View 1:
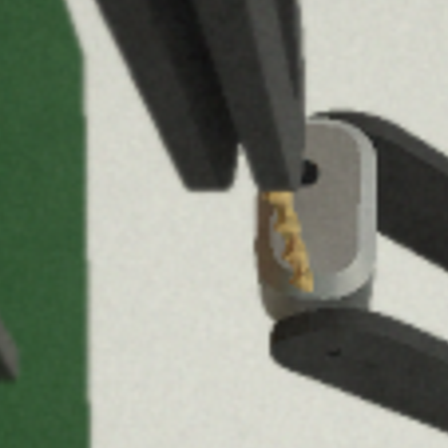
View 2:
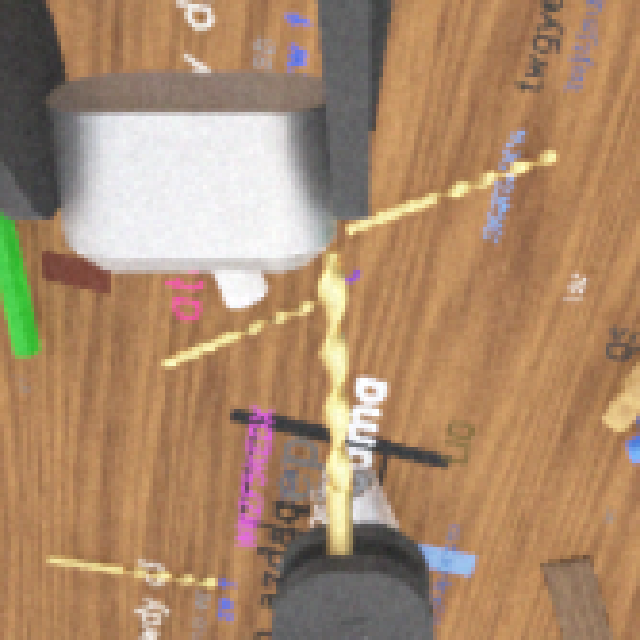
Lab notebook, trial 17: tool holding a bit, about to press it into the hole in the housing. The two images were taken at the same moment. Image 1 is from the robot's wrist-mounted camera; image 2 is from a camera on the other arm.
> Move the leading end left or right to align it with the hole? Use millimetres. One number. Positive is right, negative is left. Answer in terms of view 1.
0.8

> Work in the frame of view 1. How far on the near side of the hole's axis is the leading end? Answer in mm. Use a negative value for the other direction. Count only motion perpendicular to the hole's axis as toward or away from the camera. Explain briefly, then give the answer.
View 1: leading end at (302, 284), hole at (304, 172)
View 2: leading end at (331, 248), hole at (172, 244)
Let g be the gap along the axis, d the offset away from view 1's camera, and s the offset to the right in view 1
s ≈ -0.8 mm
In view 1 it looks -14.4 mm out along the axis: 0.48 g + 0.88 d = -14.4
In view 2 it looks 1.4 mm out along the axis: 0.94 g - 0.09 d + 0.34 s = 1.4
Solving: g = 0.2 mm, d = -16.5 mm
So: 16.5

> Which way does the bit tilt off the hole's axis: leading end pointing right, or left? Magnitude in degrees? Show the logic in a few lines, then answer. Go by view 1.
Leading end at (302, 284)
20 mm back along its center line: (283, 215)
If it were straight, that would be at (299, 215)
The difference has a component of 16.1 px left
At about 8.66 px/mm, that's 16.1 / 8.66 = 1.9 mm
Its back end leans asin(1.9 / 20) = 5° that way, so its leading end points right
So: right, 5 degrees
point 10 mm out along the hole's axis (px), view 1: (302, 134)
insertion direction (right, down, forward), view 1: [-0.08, 0.29, 0.95]
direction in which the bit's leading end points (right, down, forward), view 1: [0.01, 0.29, 0.96]
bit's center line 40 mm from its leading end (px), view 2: (340, 540)
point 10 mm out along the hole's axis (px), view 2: (180, 332)
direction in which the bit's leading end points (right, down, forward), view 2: [-0.01, -0.81, -0.59]
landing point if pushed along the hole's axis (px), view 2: (331, 245)
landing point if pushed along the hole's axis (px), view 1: (302, 285)

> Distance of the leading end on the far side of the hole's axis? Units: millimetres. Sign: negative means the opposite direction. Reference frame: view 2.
-2.2

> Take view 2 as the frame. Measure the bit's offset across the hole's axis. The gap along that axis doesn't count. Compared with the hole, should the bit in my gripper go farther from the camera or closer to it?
It should go farther from the camera.
